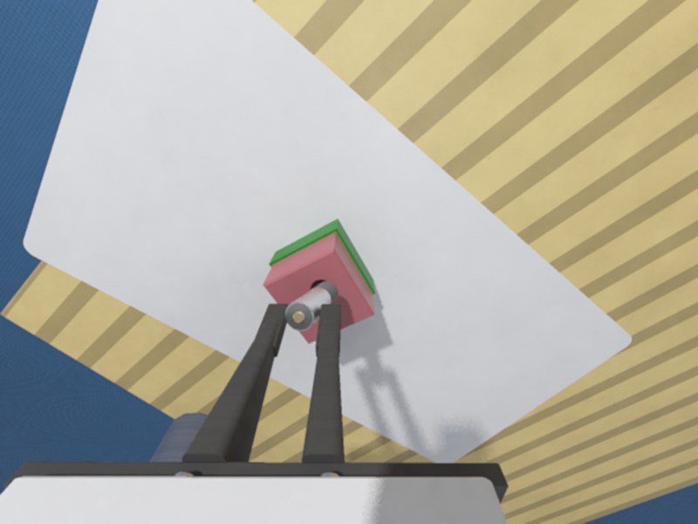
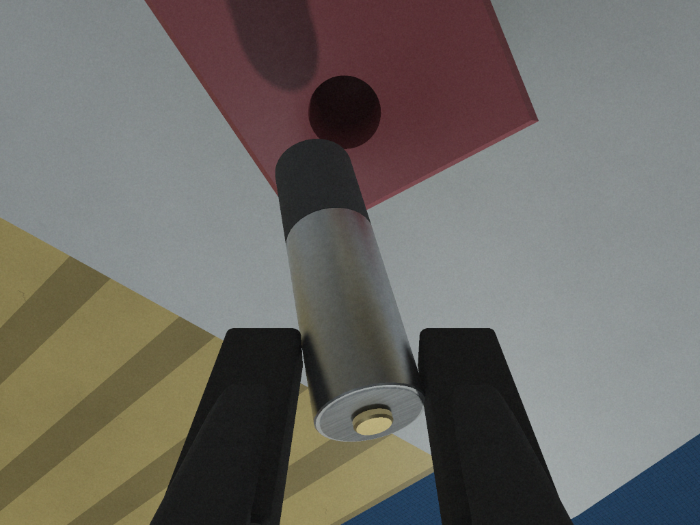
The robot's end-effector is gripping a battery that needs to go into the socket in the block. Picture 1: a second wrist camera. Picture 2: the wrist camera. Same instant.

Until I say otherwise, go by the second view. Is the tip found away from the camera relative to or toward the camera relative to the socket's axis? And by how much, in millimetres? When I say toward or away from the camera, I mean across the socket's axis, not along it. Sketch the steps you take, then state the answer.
The second view: tip at (313, 170), socket at (344, 113)
The first view: tip at (327, 292), socket at (321, 289)
Let g be the gap along the axis, d the offset away from the second view's camera, and s the offset to the right in the second view
s ≈ -4.1 mm
In the second view it looks 10.7 mm out along the axis: 0.24 g + 0.97 d + 0.07 s = 10.7
In the first view it looks 1.5 mm out along the axis: 0.52 g - 0.86 d - 0.02 s = 1.5
Solving: g = 15.2 mm, d = 7.6 mm
So: away, 7.6 mm

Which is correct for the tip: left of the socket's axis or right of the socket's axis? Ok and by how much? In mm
left, 4.1 mm

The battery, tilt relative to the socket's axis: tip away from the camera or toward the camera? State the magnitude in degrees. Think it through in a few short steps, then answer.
Tip at (313, 170)
50 mm back along its center line: (371, 416)
If it were straight, that would be at (277, 332)
The difference has a component of 89.4 px away from the camera
At about 6.79 px/mm, that's 89.4 / 6.79 = 13.2 mm
Its tail end leans asin(13.2 / 50) = 15° that way, so its tip points toward the camera
So: toward, 15 degrees

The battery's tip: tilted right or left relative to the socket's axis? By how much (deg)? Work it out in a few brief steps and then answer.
Tip at (313, 170)
50 mm back along its center line: (371, 416)
If it were straight, that would be at (277, 332)
The difference has a component of 111.7 px right
At about 8.8 px/mm, that's 111.7 / 8.8 = 12.7 mm
Its tail end leans asin(12.7 / 50) = 15° that way, so its tip points left
So: left, 15 degrees

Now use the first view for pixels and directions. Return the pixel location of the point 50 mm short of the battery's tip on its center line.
(299, 316)

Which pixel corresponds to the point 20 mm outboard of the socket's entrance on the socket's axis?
(318, 305)

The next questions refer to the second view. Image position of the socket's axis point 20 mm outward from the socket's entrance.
(341, 141)

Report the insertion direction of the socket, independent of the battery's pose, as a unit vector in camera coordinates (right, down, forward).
[0.01, -0.49, 0.87]

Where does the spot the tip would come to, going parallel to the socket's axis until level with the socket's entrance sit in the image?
(318, 145)

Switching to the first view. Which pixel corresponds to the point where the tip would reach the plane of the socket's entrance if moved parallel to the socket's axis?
(329, 280)

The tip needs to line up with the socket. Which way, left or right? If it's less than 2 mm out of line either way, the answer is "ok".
left
